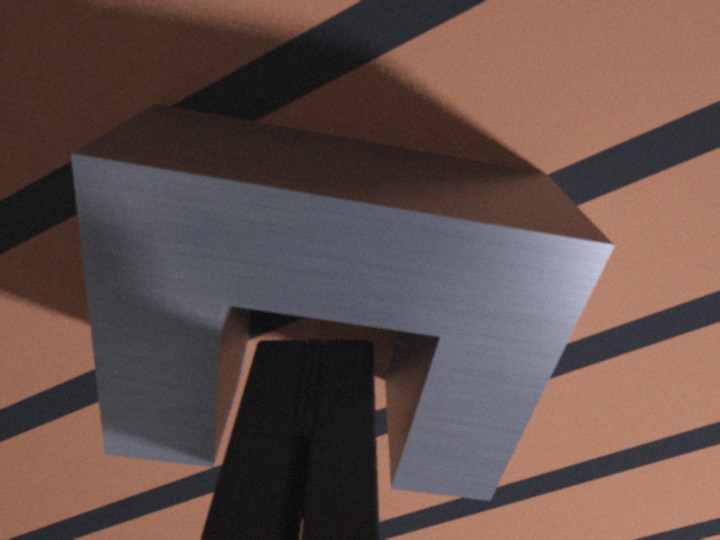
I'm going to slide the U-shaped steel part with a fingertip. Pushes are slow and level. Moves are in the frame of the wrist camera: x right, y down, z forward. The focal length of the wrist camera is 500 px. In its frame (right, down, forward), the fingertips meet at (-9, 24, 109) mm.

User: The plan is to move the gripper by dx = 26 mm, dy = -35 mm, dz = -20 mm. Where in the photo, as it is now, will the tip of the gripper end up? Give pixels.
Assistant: (454, 212)

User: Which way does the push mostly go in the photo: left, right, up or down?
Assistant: up

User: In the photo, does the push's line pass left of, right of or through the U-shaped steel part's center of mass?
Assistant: Right of it

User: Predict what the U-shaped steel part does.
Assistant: It slides, and turns counterclockwise by about 10° (seen from above).

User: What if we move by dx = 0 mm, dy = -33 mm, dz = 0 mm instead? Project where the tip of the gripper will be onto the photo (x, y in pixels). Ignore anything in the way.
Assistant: (317, 229)

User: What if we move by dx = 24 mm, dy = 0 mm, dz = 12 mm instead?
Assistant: (421, 370)

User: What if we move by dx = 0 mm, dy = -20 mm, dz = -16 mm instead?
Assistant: (310, 295)
